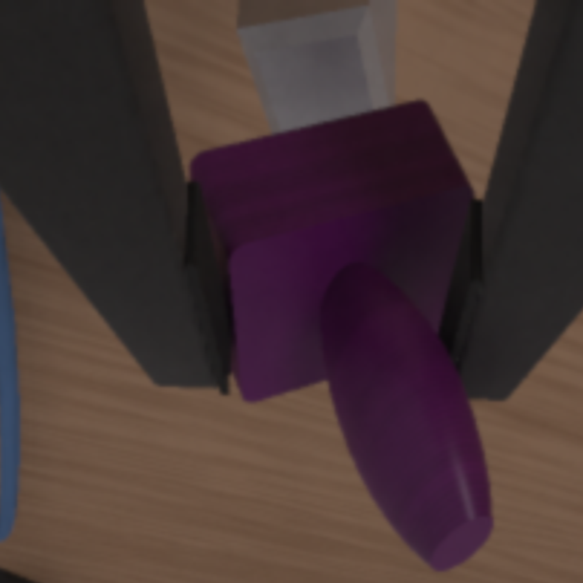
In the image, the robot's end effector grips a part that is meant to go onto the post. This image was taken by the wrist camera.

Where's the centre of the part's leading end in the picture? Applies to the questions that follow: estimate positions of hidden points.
[309, 223]
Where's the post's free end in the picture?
[319, 94]
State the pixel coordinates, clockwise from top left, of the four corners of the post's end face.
[254, 52], [356, 34], [378, 132], [285, 146]
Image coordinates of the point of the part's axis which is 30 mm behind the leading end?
[434, 488]
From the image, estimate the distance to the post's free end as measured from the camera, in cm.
10.8 cm
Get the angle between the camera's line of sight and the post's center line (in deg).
37°
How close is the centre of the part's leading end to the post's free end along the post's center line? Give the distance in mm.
18 mm
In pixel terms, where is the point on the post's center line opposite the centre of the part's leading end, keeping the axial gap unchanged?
[311, 227]
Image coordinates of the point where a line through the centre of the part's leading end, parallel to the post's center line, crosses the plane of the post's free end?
[317, 89]
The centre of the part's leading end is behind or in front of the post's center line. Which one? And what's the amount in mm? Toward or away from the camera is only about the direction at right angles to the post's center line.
0 mm
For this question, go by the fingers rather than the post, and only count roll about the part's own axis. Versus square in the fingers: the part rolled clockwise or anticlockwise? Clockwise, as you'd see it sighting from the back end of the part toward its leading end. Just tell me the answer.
Clockwise
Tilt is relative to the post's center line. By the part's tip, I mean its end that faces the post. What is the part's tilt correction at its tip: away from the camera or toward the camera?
The tip needs 3° away from the camera.
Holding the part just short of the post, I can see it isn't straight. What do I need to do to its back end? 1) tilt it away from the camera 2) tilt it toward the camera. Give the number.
2
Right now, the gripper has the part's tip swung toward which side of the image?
Left
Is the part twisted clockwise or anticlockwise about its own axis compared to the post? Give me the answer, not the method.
Clockwise
